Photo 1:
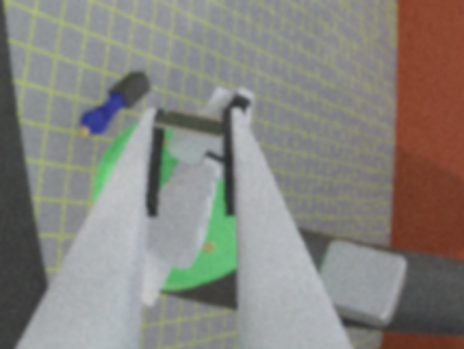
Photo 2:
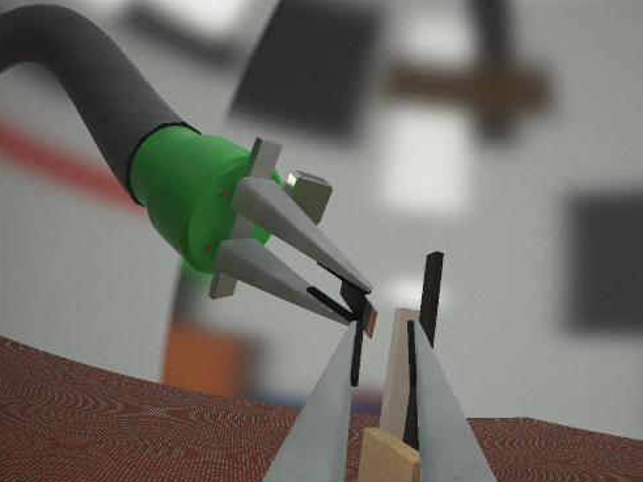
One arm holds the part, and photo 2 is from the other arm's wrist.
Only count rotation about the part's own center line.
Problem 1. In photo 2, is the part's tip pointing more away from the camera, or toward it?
toward
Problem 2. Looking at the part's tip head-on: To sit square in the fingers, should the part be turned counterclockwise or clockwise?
clockwise
